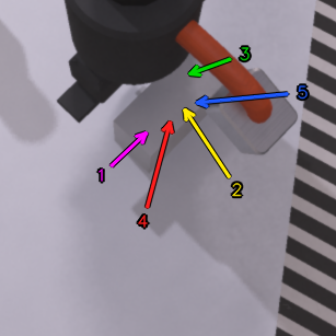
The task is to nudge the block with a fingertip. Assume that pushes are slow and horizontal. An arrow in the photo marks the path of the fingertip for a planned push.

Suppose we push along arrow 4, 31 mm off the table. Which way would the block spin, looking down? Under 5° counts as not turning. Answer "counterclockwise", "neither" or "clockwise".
clockwise
